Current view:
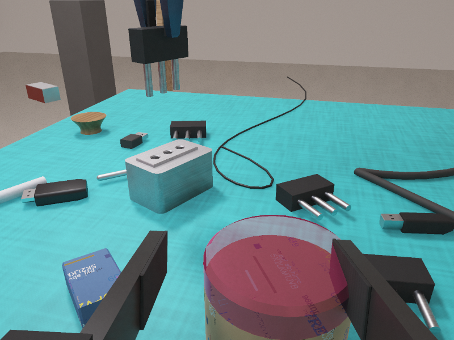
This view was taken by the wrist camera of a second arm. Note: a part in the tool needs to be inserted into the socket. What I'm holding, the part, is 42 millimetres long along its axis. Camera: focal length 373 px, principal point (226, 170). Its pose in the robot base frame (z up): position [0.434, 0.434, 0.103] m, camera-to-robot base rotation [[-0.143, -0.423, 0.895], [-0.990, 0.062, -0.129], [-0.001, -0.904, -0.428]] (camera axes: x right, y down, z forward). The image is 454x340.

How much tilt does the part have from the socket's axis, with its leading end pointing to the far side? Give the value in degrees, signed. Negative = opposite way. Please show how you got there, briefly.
If it were straight, the part would be seen about 77° from end-on
It's seen about 77° from end-on
Its back end leans 77 - 77 = 0°
Final answer: 0
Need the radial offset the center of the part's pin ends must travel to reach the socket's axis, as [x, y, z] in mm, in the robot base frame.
[0.0, 0.0, 0.0]
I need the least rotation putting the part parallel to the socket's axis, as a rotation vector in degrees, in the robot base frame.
[0, 0, 0]
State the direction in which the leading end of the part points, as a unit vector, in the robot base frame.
[0.00, 0.00, -1.00]
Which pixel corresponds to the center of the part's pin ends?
(163, 92)
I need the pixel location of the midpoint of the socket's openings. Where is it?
(168, 152)
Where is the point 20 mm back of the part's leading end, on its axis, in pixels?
(161, 62)
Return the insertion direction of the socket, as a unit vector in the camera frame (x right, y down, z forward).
[0.00, 0.90, 0.43]
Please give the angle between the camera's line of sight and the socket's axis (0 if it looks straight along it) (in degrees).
68
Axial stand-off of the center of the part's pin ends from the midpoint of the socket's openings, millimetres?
43.4 mm
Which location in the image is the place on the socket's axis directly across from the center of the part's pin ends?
(163, 92)
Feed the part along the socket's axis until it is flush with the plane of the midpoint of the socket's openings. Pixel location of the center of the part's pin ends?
(168, 152)
